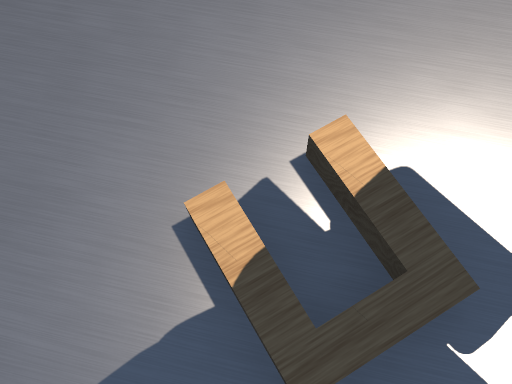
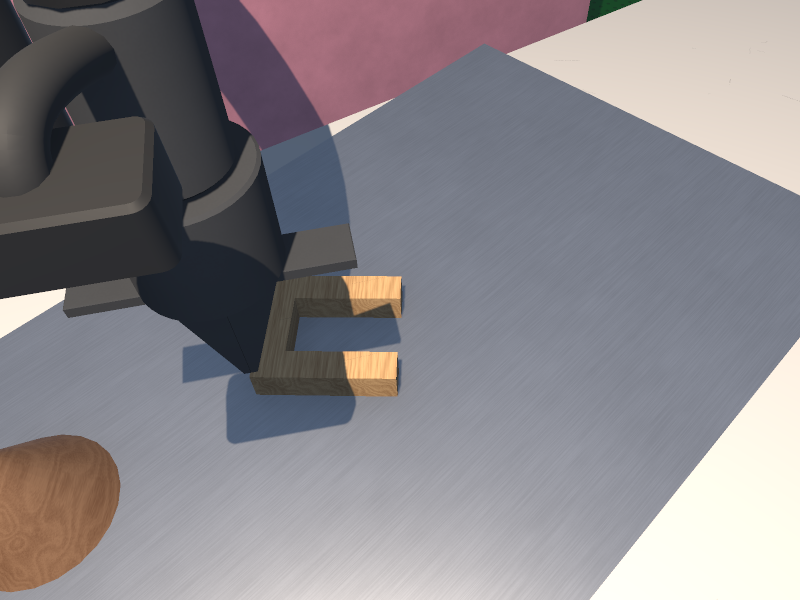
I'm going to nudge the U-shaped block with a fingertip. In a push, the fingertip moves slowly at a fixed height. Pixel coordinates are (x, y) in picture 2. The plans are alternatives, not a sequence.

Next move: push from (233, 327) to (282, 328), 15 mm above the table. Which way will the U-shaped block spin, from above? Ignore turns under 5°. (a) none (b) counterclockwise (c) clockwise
a

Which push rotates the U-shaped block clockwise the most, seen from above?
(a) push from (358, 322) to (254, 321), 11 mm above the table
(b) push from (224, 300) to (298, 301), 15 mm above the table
(b)

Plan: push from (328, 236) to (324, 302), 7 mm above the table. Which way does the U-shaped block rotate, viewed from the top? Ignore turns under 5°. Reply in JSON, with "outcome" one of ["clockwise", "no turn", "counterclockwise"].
{"outcome": "no turn"}

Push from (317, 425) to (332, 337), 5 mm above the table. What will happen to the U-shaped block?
It slides, and turns counterclockwise by about 15° (seen from above).

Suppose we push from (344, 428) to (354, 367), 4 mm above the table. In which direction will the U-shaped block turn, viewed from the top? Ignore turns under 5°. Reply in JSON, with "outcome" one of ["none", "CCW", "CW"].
{"outcome": "CCW"}
